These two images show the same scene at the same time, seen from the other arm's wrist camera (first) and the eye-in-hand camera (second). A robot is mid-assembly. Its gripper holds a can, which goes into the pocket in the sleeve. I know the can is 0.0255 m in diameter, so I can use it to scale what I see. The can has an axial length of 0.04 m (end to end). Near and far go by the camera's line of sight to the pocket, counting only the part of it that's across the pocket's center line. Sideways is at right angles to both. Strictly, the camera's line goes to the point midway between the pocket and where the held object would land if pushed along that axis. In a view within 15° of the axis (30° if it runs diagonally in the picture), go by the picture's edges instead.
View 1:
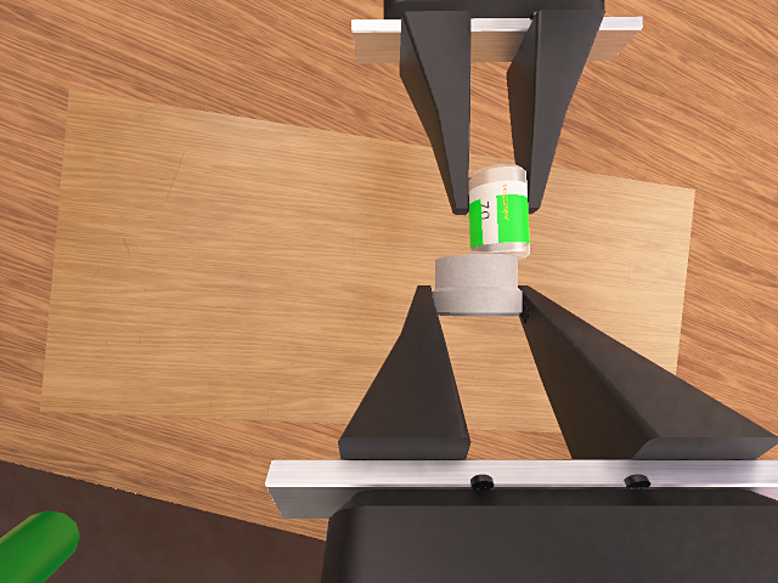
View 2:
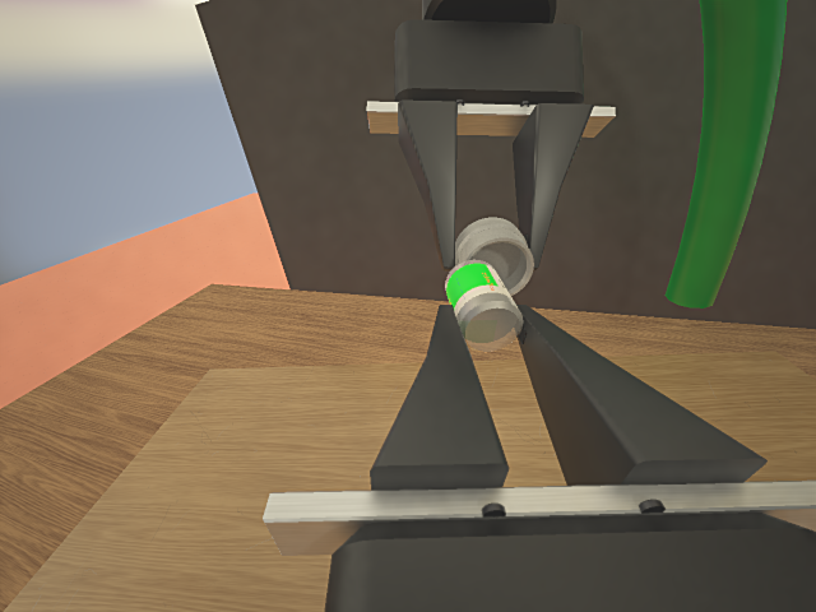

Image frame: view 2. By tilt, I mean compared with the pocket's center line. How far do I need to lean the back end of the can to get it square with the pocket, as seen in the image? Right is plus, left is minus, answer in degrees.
-3°
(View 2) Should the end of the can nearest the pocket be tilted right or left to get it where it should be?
right
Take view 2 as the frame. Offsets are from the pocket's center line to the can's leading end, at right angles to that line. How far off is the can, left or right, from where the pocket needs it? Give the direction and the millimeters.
13.9 mm left
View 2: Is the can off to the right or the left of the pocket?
It's off to the left.
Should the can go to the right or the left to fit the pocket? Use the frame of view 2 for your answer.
It should go to the right.
